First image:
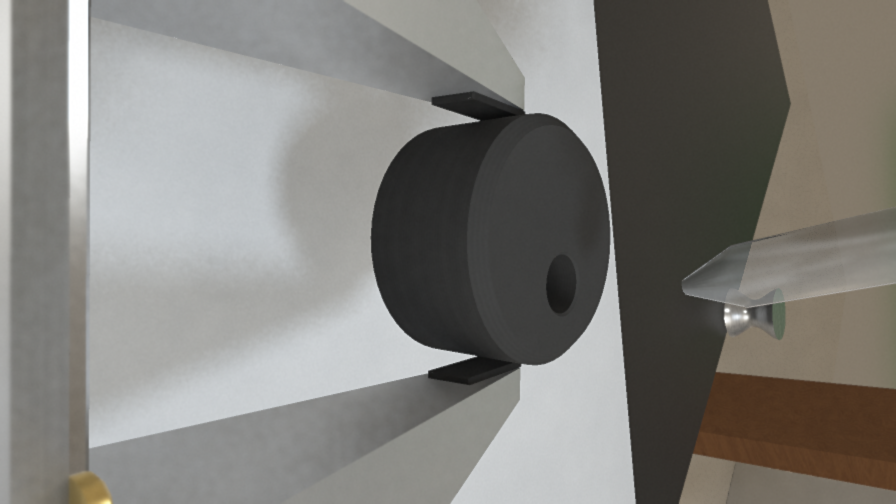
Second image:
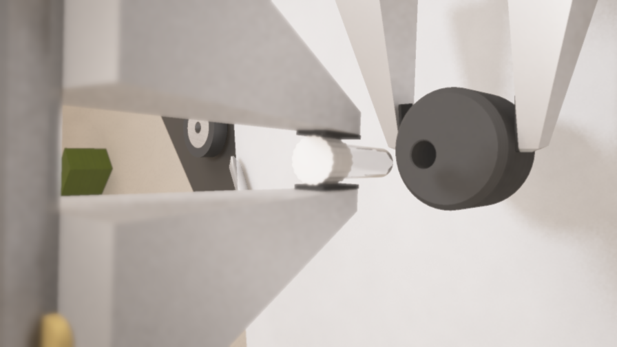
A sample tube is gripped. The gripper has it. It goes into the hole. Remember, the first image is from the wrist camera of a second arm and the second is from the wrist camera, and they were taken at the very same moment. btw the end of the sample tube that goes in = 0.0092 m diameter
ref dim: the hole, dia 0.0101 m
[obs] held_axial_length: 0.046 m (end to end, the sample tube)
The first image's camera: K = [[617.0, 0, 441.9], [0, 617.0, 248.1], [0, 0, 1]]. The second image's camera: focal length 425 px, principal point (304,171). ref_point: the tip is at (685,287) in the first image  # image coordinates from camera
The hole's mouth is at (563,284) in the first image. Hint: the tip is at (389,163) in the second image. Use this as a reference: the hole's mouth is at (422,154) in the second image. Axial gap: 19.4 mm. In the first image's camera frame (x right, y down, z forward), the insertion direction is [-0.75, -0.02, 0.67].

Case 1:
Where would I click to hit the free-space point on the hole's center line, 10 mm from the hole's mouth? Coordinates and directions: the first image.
(618,287)
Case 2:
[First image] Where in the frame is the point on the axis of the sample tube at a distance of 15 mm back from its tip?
(791,265)
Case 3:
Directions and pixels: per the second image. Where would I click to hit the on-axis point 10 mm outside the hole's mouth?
(406,154)
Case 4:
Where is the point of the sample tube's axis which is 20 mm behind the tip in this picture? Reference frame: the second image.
(362,162)
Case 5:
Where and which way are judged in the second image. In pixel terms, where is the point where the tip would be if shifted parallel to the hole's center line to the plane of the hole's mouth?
(423,162)
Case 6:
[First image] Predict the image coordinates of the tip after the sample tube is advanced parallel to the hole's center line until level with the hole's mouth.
(572,280)
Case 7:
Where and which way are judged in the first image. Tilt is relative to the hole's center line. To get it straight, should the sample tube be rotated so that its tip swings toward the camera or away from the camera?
Toward the camera
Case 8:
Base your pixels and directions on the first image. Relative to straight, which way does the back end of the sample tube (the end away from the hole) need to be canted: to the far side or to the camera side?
Far side
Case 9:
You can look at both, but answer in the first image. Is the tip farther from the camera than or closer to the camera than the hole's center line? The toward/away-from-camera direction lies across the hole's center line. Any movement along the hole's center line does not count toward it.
Farther
